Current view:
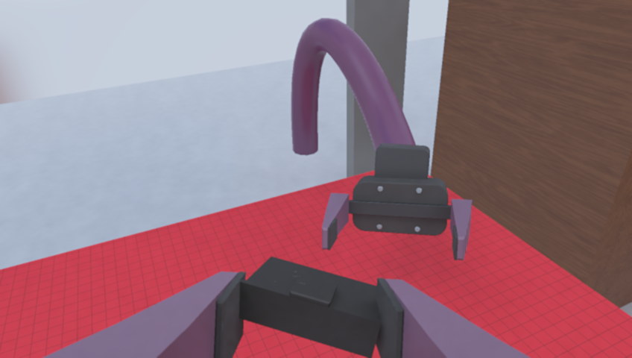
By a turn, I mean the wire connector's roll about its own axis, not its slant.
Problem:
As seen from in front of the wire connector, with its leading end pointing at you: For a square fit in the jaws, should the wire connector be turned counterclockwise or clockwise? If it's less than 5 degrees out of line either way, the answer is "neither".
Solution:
Clockwise

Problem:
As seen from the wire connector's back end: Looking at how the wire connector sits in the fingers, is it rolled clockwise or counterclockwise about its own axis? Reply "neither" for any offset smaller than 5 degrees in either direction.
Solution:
Clockwise

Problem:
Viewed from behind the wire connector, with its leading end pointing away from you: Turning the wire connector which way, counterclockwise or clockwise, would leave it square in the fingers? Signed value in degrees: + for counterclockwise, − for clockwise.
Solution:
10
